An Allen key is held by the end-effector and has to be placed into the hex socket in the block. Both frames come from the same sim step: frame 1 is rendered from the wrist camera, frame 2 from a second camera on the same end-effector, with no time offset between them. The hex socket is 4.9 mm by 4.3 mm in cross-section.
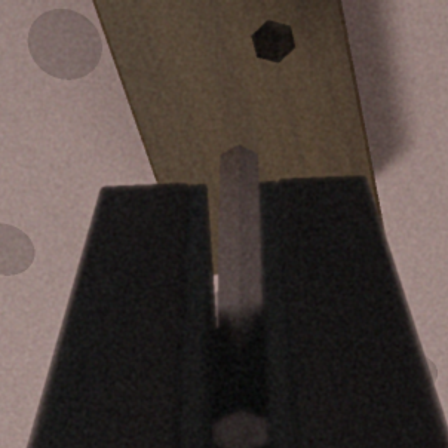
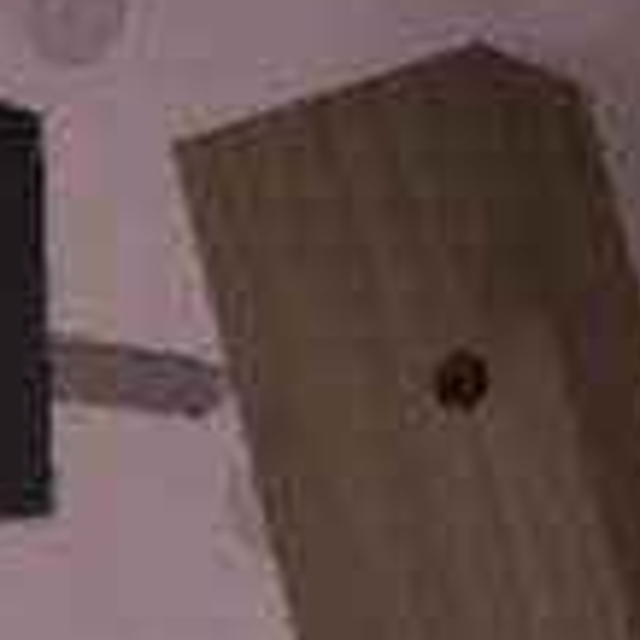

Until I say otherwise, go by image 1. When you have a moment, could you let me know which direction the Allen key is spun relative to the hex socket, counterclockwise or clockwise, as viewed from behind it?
Clockwise
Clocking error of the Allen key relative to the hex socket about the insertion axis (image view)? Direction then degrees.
CW 12 deg
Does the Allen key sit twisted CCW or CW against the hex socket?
It sits twisted 12° CW.
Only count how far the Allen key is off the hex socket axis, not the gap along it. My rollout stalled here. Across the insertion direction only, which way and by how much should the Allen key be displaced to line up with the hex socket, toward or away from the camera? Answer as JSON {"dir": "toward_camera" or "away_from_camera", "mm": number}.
{"dir": "toward_camera", "mm": 2}
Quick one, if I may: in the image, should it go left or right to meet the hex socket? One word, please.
right
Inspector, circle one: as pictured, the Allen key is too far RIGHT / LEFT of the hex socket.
Left
